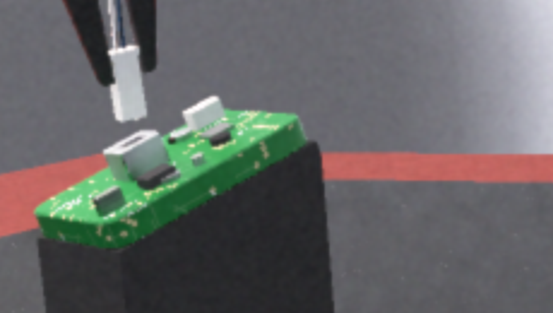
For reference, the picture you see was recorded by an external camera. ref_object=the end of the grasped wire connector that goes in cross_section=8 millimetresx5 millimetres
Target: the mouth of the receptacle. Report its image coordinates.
(131, 142)
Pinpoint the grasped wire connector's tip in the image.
(131, 118)
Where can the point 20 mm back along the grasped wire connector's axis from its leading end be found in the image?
(120, 50)
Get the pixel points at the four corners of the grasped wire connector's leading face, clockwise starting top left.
(115, 120), (139, 114), (147, 116), (123, 122)
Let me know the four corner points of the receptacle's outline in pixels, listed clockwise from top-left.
(115, 147), (138, 135), (146, 136), (124, 148)
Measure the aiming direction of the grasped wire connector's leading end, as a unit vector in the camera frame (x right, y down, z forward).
[0.13, 0.89, 0.43]
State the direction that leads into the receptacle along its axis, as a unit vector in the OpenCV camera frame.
[0.34, 0.83, 0.44]
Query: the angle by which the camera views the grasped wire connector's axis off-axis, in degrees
77.5°
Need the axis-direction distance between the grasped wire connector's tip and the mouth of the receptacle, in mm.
5.6 mm
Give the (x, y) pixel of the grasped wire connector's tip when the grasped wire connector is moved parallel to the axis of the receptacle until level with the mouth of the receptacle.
(138, 135)
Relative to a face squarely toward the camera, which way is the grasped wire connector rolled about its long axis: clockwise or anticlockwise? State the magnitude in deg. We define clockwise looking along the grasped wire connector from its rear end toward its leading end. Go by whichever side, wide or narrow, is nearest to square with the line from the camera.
Can't tell exactly from this view: probably between 16.0° anticlockwise and 58.0° anticlockwise. I'd look again from closer, or from another side.
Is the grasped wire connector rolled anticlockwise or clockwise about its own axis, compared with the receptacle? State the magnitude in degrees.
Hard to tell from this view: probably between 23.0° clockwise and 19.0° anticlockwise. I'd look again from closer, or from another side.
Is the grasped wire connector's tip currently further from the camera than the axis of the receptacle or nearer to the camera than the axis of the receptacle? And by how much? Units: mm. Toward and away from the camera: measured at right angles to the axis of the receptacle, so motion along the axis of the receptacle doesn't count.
Hard to tell from this view: probably between 2.0 mm further and 15.0 mm further. A closer look or another angle would help.
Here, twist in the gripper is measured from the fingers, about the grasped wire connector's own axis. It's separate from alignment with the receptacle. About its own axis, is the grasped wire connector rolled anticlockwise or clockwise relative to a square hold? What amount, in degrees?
Hard to tell from this view: somewhere between 17.0° clockwise and 25.0° anticlockwise. A closer look or another angle would help.
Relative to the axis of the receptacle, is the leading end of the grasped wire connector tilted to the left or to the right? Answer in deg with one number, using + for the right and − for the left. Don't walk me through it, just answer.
-12.6
